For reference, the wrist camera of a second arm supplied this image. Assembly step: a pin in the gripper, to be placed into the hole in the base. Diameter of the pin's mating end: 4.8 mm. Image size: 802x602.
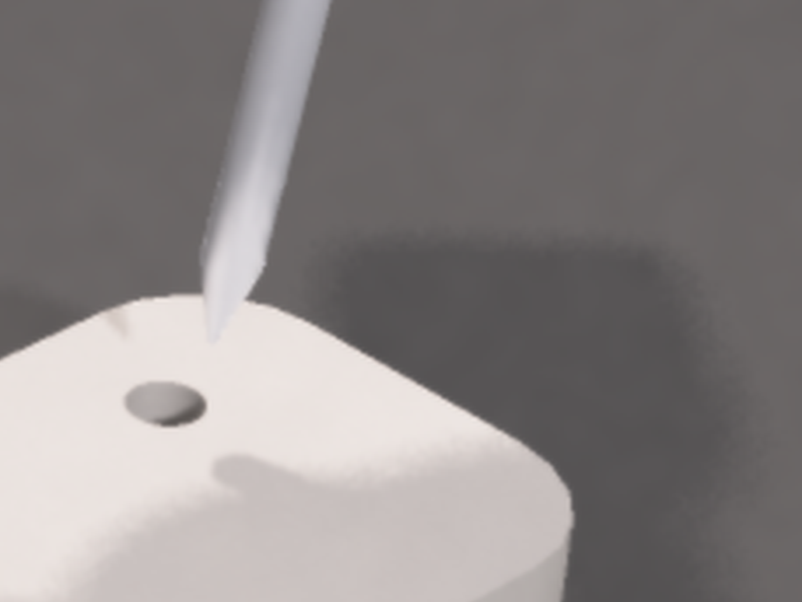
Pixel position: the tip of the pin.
(211, 342)

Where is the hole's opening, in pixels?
(165, 403)

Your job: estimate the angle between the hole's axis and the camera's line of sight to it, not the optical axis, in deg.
57°

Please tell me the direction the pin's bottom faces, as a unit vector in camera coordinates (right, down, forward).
[-0.11, 0.82, 0.56]

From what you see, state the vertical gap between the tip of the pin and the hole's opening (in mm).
10.0 mm

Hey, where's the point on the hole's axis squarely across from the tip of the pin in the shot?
(173, 297)

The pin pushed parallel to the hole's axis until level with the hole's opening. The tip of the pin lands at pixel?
(202, 449)

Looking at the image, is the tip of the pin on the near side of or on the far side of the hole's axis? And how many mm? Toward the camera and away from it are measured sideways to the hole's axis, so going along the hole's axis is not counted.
near side, 6.0 mm

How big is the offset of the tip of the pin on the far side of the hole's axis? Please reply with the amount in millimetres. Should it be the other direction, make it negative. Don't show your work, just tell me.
-6.0

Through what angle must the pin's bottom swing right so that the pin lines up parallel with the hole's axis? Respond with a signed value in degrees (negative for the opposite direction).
8

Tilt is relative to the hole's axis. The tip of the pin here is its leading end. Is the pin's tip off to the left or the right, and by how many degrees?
The left, 8°

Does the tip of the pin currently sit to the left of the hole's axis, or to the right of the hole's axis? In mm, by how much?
right, 3.1 mm

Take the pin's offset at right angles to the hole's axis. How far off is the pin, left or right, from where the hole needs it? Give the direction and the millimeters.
3.1 mm right
